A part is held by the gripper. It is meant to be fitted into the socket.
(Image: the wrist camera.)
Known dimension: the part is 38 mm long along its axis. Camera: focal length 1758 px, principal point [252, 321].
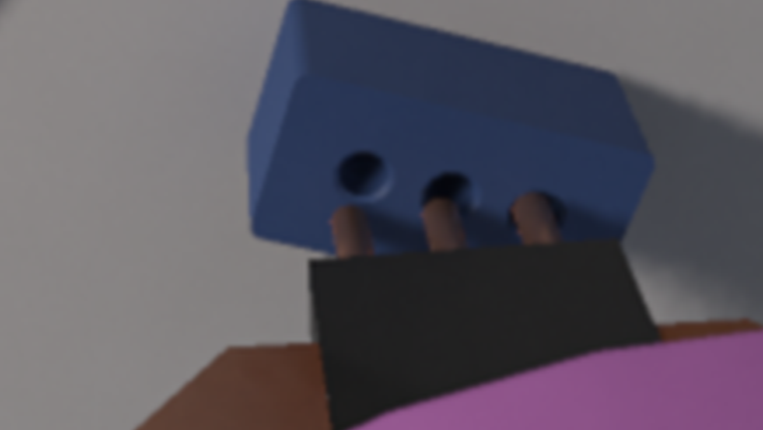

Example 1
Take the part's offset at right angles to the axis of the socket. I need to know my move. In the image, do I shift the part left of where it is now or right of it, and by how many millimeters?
Right of it, 1.2 mm

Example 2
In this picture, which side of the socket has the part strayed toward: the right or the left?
It has strayed toward the left.

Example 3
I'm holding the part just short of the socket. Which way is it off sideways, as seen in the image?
Left.

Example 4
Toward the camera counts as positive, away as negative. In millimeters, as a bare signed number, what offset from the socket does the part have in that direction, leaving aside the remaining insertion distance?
-1.2

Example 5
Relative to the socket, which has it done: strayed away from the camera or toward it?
away

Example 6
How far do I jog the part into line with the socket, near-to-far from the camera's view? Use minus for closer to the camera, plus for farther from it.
-1.2 mm

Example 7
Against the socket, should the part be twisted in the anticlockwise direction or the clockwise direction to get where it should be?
clockwise

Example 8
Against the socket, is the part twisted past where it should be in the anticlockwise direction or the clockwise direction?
anticlockwise
